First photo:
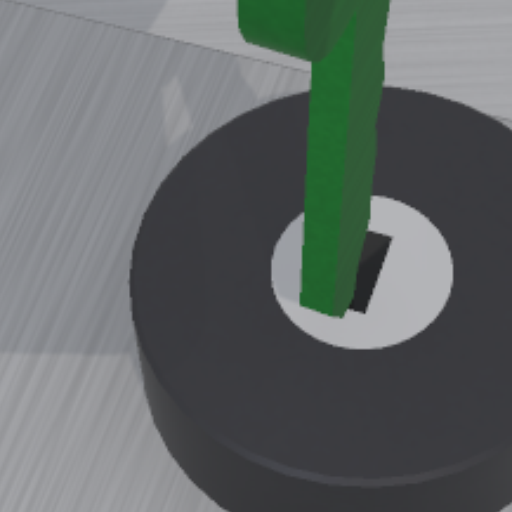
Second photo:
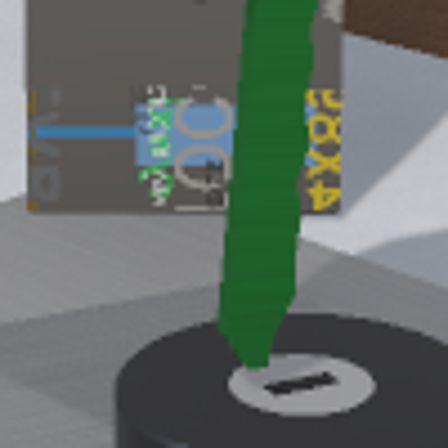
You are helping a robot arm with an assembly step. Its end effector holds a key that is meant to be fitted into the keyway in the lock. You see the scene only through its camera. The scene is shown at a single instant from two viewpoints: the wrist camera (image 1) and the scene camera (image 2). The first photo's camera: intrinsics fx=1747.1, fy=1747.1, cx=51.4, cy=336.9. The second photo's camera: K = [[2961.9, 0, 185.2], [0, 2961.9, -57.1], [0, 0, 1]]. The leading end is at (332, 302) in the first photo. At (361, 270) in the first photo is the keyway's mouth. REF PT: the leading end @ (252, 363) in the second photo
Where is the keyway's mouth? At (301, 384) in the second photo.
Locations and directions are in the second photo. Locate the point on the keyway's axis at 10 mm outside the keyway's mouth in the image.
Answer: (303, 271)
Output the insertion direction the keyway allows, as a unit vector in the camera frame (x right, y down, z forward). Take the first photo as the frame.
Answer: [0.13, 0.48, 0.87]
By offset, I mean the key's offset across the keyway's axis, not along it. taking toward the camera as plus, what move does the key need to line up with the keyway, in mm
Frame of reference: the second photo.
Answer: -1 mm
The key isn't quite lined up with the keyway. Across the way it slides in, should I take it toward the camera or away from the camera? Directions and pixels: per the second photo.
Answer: away
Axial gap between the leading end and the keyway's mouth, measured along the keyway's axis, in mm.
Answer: 2 mm
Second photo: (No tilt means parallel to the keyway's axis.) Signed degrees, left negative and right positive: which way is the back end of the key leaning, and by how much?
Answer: +4°
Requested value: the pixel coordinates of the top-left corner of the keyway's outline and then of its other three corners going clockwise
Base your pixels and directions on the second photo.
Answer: (260, 385), (327, 372), (342, 383), (274, 397)
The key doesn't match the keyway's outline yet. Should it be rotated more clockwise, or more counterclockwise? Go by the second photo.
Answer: It should be rotated more counterclockwise.
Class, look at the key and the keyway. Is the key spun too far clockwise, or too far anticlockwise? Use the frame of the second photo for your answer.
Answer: clockwise
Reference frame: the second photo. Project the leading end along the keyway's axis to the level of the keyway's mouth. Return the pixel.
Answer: (252, 390)
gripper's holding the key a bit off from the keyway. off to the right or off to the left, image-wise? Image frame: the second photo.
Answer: to the left
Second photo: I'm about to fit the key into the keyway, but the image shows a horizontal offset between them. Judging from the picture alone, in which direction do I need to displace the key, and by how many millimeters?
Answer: Right, 4 mm.
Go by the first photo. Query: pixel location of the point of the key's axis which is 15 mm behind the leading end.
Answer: (343, 155)
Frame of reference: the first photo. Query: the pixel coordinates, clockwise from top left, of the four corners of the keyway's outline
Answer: (357, 227), (393, 237), (365, 314), (329, 304)
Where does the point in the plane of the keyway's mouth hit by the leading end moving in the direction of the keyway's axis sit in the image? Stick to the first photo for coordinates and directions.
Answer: (331, 320)
